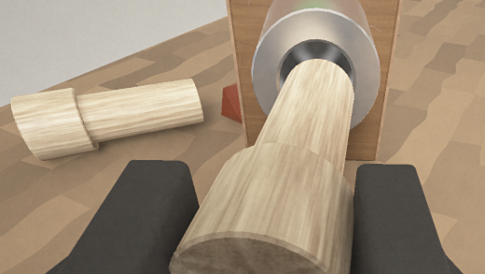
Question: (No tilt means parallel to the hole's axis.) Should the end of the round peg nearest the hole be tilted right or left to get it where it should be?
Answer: left
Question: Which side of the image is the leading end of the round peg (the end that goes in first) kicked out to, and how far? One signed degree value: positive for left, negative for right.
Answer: -8°
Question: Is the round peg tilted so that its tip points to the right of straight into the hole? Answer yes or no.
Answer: yes
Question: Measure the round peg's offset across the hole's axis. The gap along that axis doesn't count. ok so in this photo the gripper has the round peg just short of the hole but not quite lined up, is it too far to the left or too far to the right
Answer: too far to the right
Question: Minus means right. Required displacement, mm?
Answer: 0.6 mm
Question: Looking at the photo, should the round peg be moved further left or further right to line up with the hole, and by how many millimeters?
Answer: Further left, 0.6 mm
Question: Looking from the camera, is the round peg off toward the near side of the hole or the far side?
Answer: Far side
